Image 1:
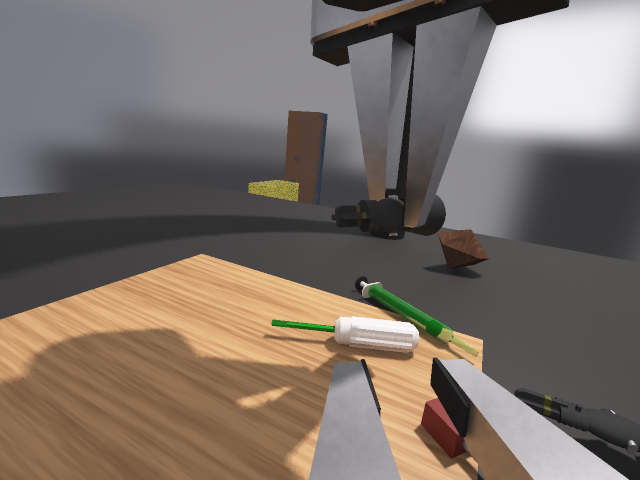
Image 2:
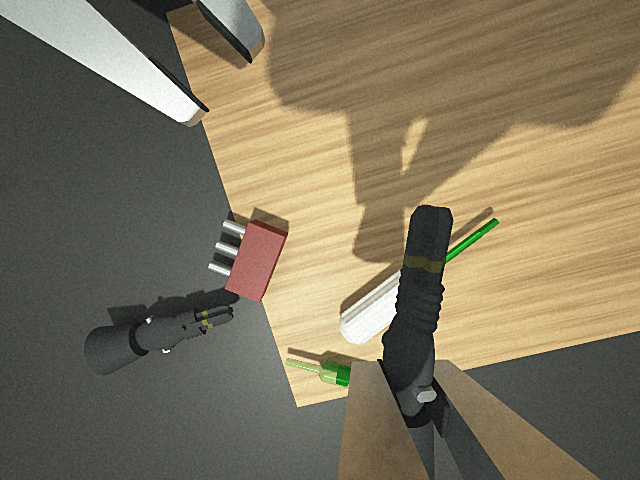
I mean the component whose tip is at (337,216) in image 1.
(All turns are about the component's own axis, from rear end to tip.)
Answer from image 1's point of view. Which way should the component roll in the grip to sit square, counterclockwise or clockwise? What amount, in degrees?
Clockwise, 11 degrees
